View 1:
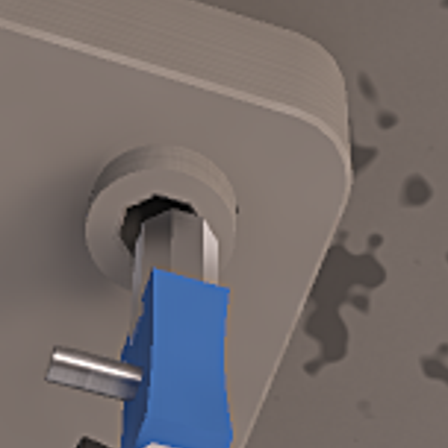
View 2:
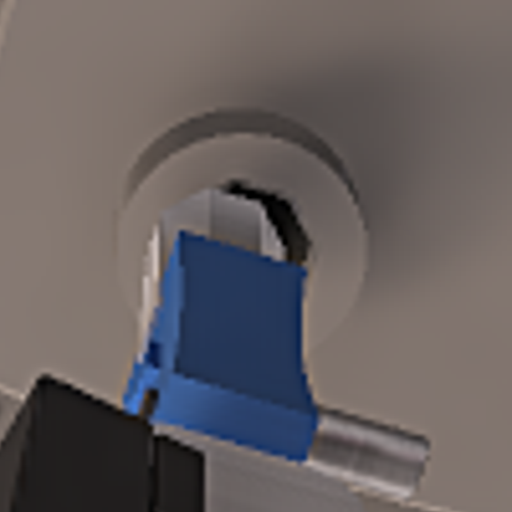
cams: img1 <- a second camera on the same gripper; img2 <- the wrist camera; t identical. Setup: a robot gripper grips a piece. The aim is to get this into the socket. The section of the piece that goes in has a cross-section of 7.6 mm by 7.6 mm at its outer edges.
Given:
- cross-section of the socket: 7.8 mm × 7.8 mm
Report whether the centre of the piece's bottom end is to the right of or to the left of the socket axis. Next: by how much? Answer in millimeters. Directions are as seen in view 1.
1.6 mm right

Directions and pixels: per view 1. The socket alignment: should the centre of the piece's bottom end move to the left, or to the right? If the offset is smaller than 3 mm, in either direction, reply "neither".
neither

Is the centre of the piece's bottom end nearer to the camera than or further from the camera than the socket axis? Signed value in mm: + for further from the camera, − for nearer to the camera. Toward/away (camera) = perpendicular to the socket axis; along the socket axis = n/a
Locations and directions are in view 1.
+0.3

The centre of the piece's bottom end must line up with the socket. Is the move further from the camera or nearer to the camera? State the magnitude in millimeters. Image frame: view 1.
0.3 mm nearer

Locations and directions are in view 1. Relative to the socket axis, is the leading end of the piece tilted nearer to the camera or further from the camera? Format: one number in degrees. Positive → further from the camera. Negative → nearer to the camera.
0

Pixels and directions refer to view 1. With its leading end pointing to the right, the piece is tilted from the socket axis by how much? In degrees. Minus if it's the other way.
-2

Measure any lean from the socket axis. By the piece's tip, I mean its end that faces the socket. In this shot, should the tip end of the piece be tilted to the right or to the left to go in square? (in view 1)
It should be tilted to the right.

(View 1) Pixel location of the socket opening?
(160, 234)

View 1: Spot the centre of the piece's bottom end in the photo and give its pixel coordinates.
(176, 240)

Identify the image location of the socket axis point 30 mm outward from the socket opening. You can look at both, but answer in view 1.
(139, 411)

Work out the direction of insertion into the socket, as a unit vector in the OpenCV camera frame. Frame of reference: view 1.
[0.04, -0.56, 0.83]

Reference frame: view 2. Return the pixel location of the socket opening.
(241, 254)

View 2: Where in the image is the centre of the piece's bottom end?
(215, 249)

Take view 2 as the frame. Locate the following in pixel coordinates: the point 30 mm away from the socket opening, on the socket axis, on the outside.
(269, 448)

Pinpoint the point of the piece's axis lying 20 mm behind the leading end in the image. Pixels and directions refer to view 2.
(214, 366)

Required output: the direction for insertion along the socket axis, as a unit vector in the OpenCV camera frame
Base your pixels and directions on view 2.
[-0.05, -0.31, 0.95]

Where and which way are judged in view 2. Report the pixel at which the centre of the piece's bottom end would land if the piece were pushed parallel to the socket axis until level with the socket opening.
(215, 247)

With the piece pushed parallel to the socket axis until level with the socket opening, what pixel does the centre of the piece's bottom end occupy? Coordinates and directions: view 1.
(176, 238)
